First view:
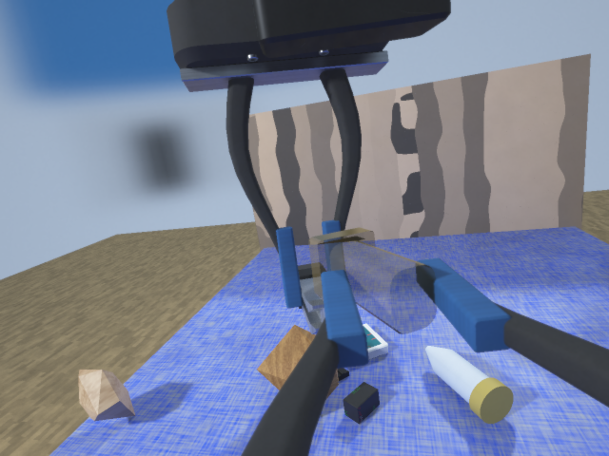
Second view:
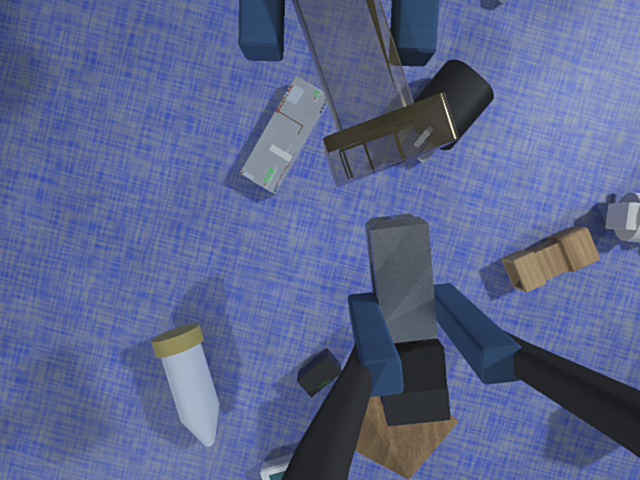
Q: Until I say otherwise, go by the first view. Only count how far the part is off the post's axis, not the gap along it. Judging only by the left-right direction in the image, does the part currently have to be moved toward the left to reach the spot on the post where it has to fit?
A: Yes
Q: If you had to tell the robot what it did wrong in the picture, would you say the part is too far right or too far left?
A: I'd say it's too far right.
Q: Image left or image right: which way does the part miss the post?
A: Image right
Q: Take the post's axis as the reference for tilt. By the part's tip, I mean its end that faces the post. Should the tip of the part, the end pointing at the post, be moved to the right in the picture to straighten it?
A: Yes
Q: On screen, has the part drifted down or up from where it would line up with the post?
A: Up
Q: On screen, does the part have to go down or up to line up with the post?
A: Down
